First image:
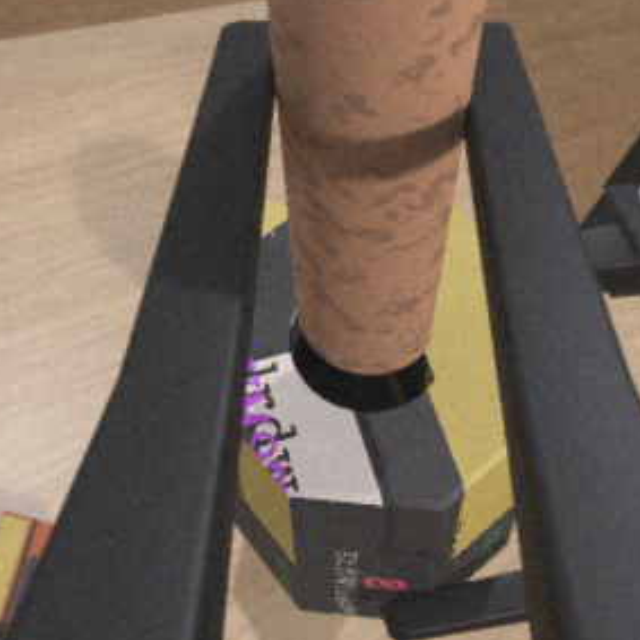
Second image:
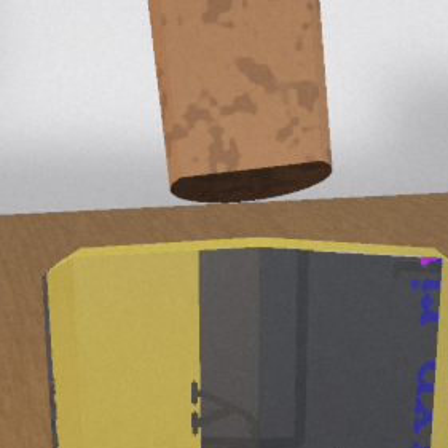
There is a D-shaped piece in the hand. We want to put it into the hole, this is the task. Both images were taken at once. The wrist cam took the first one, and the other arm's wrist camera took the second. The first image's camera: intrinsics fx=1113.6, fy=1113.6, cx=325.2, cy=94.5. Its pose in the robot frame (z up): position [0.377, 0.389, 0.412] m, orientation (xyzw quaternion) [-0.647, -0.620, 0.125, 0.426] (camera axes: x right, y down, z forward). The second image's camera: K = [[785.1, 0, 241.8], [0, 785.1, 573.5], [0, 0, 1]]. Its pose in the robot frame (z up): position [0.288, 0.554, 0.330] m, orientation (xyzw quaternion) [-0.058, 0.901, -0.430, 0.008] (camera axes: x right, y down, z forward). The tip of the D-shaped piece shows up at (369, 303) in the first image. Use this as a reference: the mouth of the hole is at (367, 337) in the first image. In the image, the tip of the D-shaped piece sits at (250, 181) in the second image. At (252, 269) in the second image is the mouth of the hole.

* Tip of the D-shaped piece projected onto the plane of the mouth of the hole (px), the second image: (250, 269)
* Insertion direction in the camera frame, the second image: [0.00, 0.96, 0.26]
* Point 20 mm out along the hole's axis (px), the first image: (370, 259)
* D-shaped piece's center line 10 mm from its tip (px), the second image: (241, 86)

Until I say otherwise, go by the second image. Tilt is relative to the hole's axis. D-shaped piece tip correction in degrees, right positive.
-6

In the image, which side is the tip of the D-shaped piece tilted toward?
Right

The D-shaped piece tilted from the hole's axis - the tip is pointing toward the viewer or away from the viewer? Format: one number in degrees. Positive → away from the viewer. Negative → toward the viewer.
-2

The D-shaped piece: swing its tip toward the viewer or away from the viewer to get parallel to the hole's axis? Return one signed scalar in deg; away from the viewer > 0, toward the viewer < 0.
2
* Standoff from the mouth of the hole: 9.6 mm

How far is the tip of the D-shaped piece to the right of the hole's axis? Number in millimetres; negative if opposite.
-0.2

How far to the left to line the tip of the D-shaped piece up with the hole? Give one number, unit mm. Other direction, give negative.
-0.2
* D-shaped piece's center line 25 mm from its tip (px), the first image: (373, 214)
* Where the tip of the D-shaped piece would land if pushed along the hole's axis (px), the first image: (368, 338)
